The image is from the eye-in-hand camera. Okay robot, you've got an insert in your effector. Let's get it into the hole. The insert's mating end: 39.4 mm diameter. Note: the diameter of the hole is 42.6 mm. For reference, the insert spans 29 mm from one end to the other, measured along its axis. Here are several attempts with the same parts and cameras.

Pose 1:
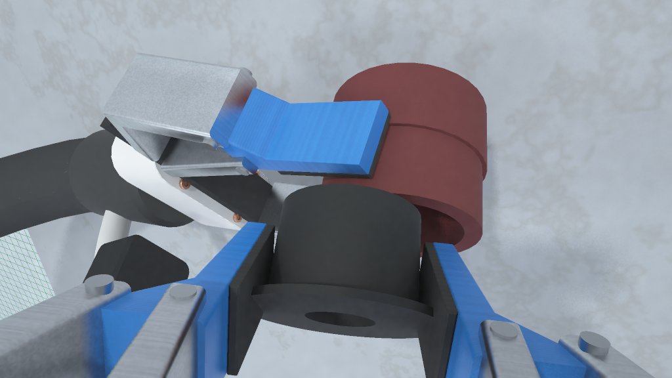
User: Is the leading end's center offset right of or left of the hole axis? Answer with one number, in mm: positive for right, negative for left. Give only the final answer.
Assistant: -14.2
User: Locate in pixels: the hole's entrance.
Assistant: (396, 230)
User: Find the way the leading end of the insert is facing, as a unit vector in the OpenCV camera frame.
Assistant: [0.11, -0.89, 0.44]
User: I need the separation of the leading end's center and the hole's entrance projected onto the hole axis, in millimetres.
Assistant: 5.0

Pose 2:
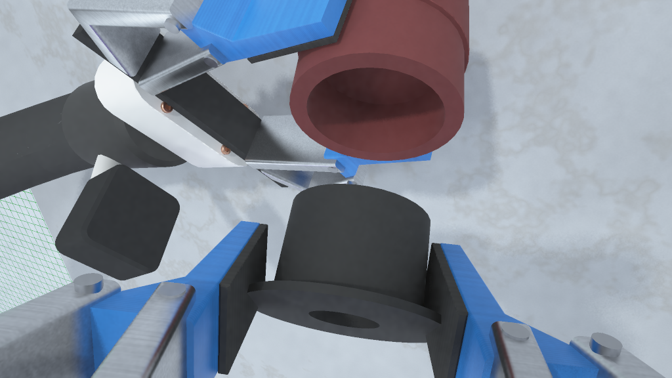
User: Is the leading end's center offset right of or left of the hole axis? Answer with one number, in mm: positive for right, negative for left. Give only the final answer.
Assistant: -0.8
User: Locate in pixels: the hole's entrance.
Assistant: (374, 116)
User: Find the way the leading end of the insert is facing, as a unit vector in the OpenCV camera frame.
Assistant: [0.17, -0.88, 0.44]
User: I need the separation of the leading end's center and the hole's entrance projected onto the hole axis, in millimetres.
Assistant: 32.2

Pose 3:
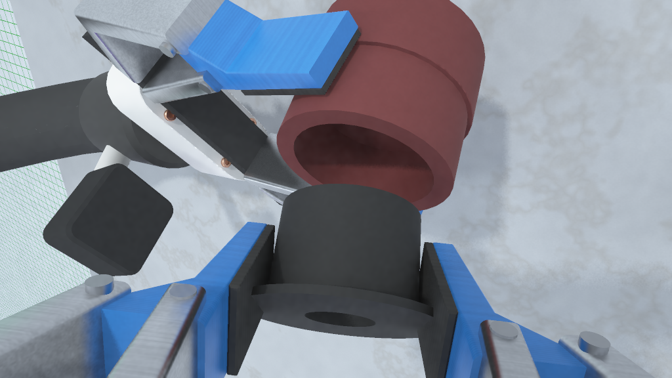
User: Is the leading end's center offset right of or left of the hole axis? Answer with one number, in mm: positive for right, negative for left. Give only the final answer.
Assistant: +1.3
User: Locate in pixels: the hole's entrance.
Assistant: (361, 168)
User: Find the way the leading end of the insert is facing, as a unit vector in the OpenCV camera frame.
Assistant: [0.11, -0.89, 0.44]
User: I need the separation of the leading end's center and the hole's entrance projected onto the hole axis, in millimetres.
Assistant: 14.3

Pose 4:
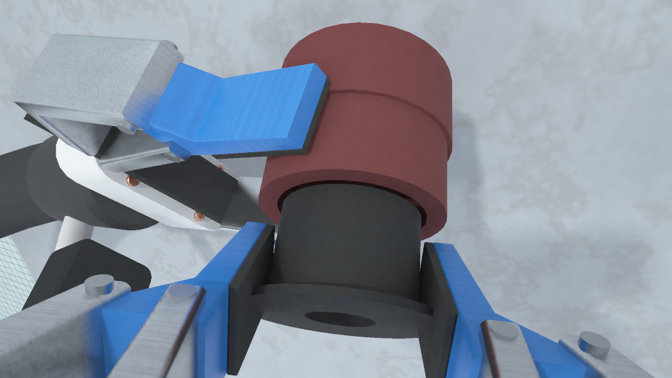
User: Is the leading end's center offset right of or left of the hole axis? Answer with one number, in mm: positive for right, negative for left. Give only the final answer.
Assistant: 0.0
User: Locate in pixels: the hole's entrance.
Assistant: (351, 215)
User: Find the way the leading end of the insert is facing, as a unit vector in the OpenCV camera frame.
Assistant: [0.11, -0.89, 0.44]
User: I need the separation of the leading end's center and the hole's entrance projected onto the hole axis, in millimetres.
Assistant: 0.1

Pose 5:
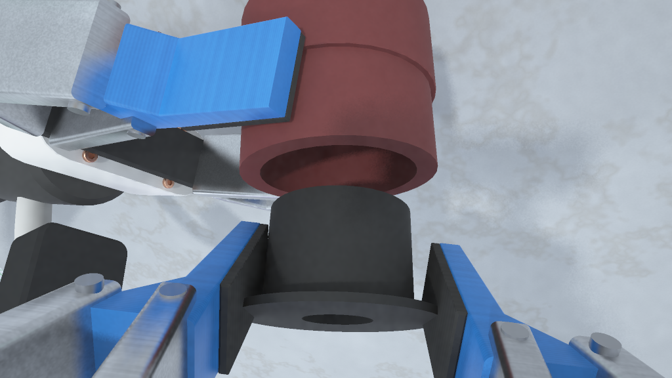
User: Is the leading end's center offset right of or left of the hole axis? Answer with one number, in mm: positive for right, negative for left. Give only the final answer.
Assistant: +0.3
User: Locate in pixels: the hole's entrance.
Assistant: (338, 175)
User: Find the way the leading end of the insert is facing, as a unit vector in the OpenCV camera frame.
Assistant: [0.03, -0.91, 0.42]
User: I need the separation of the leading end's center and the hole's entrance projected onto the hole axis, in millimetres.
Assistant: 9.1

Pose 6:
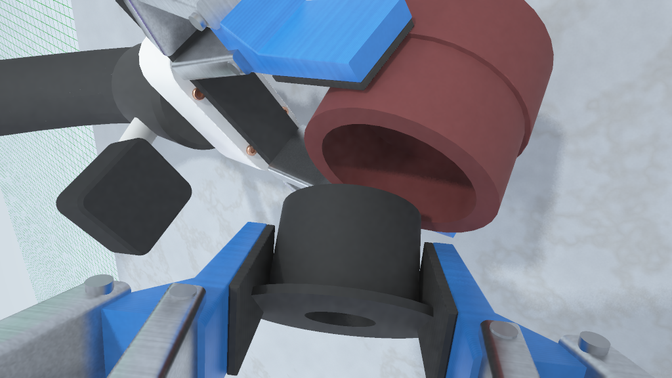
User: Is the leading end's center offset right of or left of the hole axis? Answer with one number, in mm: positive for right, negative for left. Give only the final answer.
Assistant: -6.2
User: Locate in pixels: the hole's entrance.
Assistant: (394, 178)
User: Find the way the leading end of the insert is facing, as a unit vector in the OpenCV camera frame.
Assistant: [0.11, -0.89, 0.44]
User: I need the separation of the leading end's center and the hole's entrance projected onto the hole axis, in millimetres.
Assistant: 9.1

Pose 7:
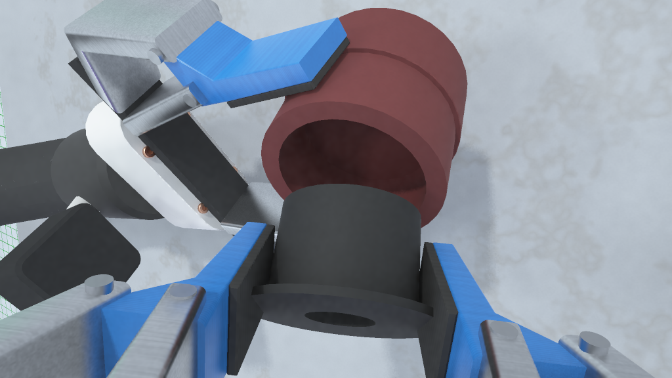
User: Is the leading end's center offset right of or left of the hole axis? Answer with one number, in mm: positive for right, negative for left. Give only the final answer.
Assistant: +3.7
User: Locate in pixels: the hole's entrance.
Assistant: (349, 179)
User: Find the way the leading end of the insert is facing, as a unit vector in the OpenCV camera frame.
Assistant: [0.11, -0.89, 0.44]
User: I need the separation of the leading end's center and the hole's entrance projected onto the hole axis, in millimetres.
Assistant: 6.0

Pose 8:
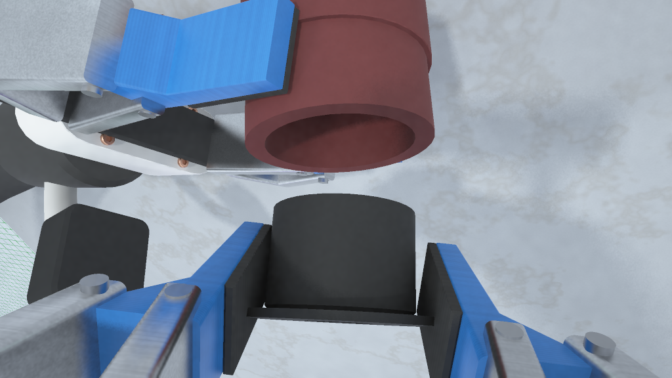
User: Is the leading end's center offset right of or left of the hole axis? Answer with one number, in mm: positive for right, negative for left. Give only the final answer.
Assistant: +0.1
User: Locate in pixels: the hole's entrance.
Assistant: (339, 145)
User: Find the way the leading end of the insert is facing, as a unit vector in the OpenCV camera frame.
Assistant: [0.05, -0.95, 0.31]
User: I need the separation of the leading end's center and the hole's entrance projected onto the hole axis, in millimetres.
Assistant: 19.5
